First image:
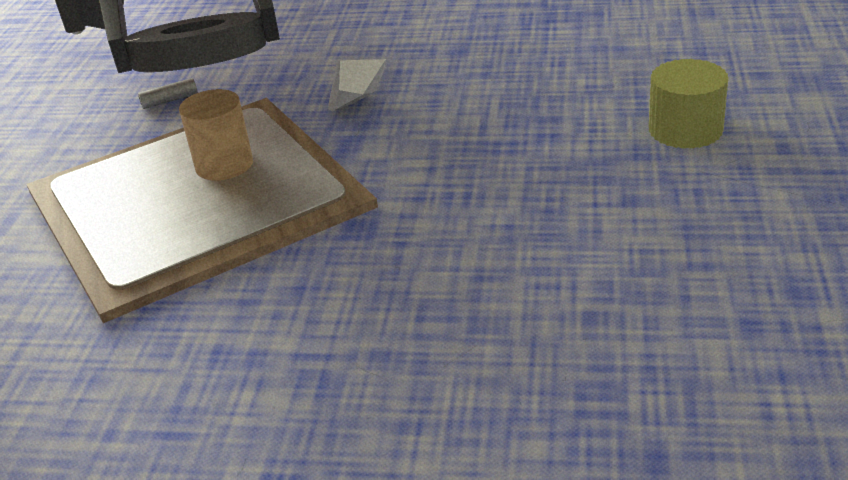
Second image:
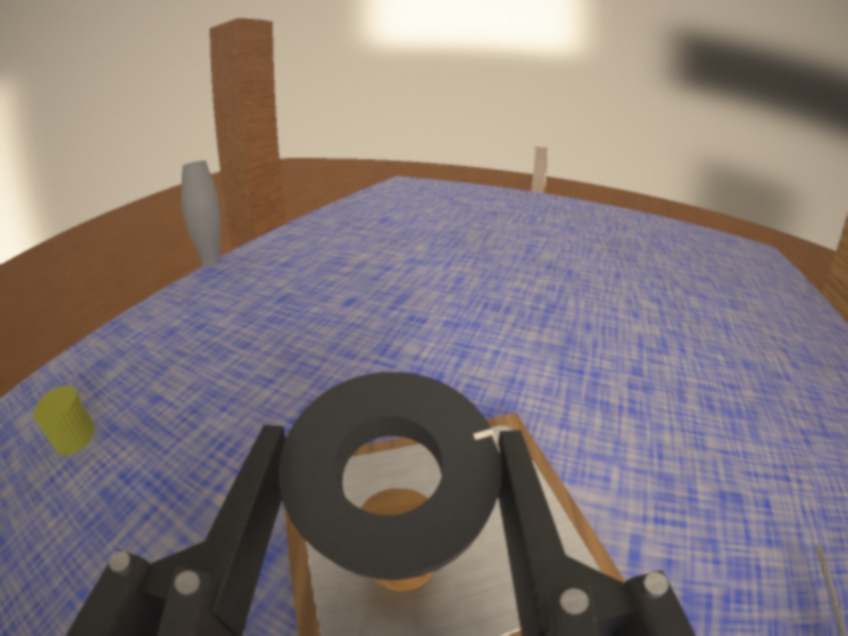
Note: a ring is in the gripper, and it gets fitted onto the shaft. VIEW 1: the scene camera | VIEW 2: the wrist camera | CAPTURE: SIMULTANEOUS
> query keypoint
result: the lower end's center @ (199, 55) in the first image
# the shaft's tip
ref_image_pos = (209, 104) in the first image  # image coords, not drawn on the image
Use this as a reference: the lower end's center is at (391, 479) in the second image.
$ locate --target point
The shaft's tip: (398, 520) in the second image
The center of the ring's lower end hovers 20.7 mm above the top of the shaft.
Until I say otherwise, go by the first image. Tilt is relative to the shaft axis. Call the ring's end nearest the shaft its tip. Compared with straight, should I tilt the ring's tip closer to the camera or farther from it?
Farther from the camera.
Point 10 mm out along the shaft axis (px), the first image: (203, 81)
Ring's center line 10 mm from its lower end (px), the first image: (193, 29)
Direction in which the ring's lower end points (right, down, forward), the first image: [0.15, 0.92, 0.36]
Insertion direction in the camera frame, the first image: [0.09, 0.80, 0.60]
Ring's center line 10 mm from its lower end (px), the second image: (388, 464)
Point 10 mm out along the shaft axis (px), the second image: (396, 502)
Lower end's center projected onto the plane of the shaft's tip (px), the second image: (395, 520)
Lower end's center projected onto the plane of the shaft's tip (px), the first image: (211, 103)
